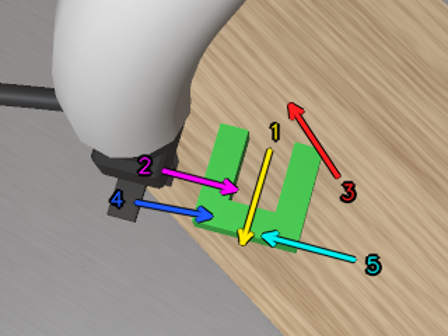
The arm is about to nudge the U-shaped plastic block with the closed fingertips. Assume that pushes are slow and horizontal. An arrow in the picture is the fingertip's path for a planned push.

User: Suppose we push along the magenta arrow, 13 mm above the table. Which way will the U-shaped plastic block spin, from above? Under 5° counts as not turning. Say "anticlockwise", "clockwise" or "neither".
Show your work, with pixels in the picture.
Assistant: The push goes from [164, 170] to [235, 189].
In the picture, it goes mostly right.
The center of mass is at [256, 194].
The push's line passes through the center of mass.
Pushing right, through the center of mass, slides it with almost no turn.
Answer: neither
